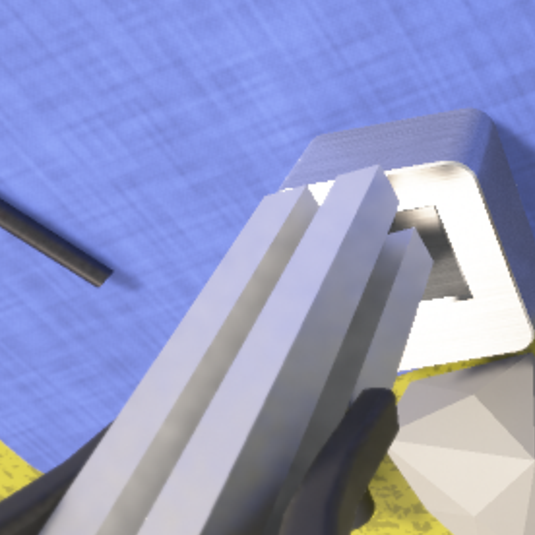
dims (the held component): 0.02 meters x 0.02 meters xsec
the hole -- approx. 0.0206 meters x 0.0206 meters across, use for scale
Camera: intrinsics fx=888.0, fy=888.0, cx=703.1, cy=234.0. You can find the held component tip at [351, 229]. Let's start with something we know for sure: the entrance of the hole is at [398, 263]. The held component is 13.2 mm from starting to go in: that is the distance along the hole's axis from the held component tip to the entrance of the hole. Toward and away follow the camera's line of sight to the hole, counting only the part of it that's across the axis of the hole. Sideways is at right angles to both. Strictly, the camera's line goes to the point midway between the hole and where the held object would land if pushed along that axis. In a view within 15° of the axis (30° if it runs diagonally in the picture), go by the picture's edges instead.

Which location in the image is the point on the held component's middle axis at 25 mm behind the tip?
[305, 325]

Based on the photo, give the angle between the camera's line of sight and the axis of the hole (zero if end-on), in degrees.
38.4

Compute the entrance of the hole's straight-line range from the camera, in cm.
17.8 cm

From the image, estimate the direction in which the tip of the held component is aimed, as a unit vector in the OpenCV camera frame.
[-0.07, -0.55, 0.83]

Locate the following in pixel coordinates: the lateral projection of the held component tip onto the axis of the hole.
[380, 306]

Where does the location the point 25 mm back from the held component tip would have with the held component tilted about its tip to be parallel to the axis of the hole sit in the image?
[302, 326]

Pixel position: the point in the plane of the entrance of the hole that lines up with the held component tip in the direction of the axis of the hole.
[372, 189]

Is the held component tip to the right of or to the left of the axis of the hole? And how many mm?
9.5 mm left

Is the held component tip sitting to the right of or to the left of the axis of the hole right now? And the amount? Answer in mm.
9.5 mm left

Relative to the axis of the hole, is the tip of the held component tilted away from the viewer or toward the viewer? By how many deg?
0.7° away

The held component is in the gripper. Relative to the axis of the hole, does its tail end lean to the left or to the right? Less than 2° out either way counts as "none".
none

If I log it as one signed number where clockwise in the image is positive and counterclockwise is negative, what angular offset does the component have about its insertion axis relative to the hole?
-5.2°

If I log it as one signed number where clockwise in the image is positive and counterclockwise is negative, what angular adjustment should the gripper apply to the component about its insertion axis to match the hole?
5.2°

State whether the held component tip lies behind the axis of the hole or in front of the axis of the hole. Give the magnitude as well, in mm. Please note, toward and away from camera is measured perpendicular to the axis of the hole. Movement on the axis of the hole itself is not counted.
13.3 mm in front

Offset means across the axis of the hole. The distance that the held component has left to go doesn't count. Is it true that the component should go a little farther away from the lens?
Yes

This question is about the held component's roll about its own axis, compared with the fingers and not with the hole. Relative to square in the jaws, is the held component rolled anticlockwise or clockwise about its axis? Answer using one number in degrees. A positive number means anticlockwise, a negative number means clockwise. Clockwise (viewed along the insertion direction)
16.0
